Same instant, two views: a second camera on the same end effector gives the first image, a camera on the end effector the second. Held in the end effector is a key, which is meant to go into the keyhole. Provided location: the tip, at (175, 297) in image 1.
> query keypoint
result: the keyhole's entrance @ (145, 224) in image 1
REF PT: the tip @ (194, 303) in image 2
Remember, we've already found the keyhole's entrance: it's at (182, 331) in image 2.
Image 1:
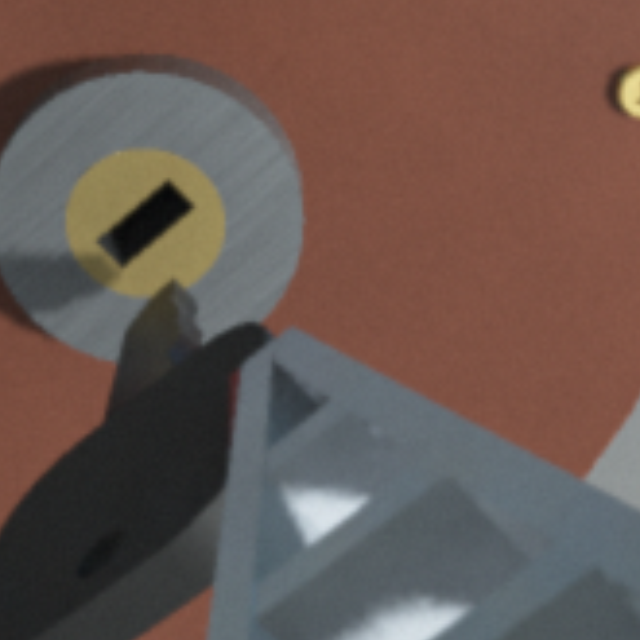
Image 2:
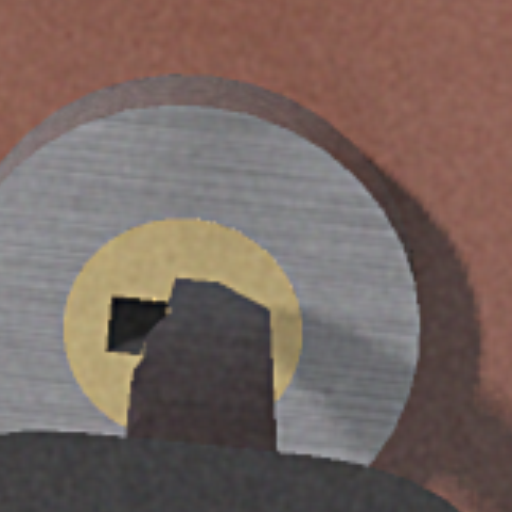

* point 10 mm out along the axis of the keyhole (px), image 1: (137, 269)
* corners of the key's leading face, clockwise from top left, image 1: (153, 294), (174, 277), (196, 300), (175, 317)
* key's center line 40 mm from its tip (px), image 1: (123, 560)
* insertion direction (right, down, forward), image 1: [0.08, -0.26, 0.96]
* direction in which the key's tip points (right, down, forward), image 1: [0.11, -0.27, 0.96]
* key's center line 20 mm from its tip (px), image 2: (191, 473)
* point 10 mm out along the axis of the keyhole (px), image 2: (175, 404)
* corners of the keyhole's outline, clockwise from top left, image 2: (111, 294), (260, 311), (253, 368), (105, 351)
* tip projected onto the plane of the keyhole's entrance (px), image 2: (198, 255)
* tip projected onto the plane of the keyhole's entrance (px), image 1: (178, 264)
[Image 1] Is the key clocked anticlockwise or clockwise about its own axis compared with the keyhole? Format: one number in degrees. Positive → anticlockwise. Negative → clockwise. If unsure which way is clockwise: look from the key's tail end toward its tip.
0.0
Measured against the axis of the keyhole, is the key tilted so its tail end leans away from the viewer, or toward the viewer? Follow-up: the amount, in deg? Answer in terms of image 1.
away, 0.8°
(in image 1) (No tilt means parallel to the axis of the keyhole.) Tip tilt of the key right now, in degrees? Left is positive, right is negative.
-1.7°
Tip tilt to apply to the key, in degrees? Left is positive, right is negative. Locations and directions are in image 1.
+1.7°
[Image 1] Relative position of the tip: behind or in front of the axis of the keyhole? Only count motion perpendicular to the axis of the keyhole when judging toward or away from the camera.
behind
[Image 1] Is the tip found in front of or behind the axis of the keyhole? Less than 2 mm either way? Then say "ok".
behind
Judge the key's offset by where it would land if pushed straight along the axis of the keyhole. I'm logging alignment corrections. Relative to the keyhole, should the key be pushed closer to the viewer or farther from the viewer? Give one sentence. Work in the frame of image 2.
It should be pushed farther from the viewer.
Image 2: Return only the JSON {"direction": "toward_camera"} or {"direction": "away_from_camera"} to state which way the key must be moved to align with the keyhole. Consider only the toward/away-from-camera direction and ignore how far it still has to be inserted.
{"direction": "away_from_camera"}
